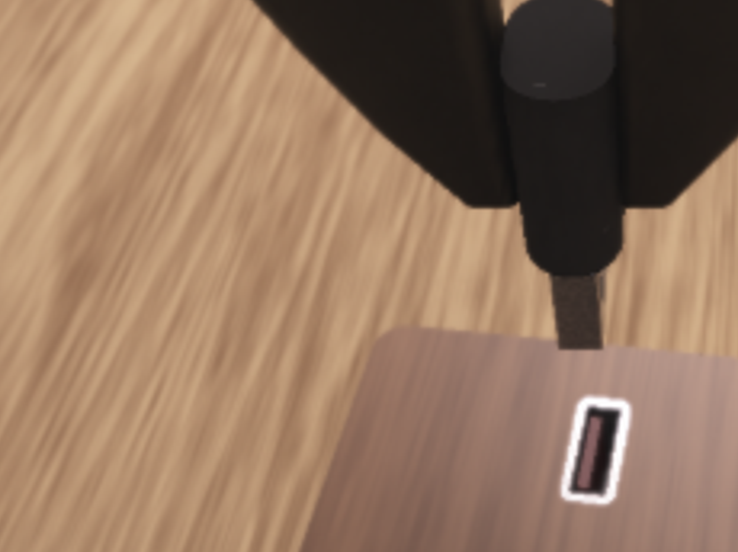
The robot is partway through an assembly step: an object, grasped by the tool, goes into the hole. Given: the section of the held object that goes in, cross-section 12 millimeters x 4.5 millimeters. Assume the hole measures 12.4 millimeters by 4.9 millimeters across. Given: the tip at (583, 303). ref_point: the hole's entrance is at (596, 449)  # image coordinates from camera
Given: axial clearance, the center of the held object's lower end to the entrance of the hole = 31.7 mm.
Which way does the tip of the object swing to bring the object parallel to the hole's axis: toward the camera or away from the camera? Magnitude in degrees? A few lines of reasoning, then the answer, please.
If it were straight, the object would be seen about 36° from end-on
It's seen about 39° from end-on
Its rear end leans 39 - 36 = 3° away from the camera, so its tip points toward the camera
=> Away, 3°
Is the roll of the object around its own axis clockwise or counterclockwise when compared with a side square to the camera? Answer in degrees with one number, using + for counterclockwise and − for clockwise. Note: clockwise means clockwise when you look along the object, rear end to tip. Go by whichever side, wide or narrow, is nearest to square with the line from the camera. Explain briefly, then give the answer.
Across its tip, its midline runs from (561, 303) to (605, 303)
Square to the camera, that would run from (561, 305) to (605, 301)
So it's rolled about 7° clockwise
=> -7
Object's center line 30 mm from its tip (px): (562, 78)
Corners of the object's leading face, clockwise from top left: (565, 259), (608, 259), (603, 351), (557, 351)
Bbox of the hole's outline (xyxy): [567, 403, 623, 497]
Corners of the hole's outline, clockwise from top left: (585, 403), (623, 407), (607, 497), (567, 493)
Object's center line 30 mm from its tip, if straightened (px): (551, 92)
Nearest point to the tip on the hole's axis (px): (571, 301)
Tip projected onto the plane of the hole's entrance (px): (606, 452)
